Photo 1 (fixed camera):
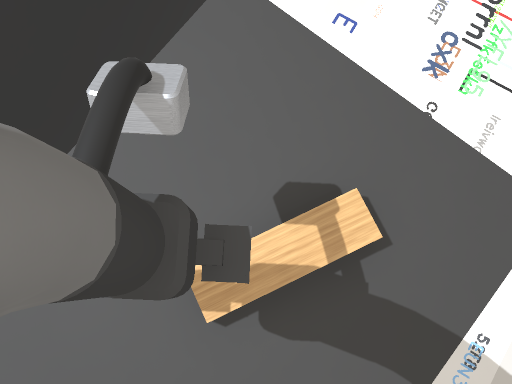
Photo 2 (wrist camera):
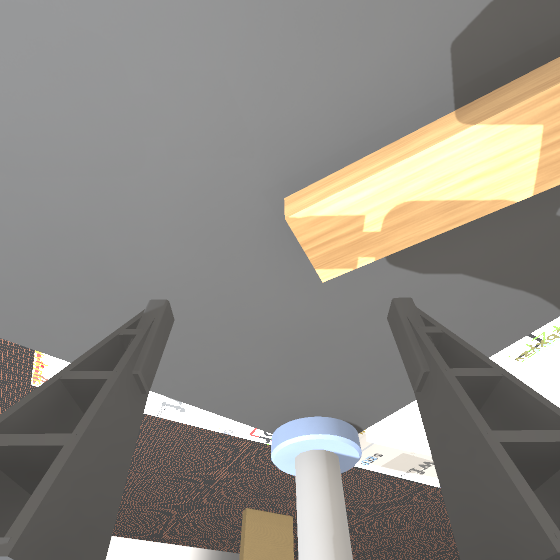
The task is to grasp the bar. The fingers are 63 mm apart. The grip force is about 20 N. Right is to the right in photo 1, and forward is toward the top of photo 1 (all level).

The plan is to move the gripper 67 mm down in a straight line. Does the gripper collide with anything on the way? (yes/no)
no
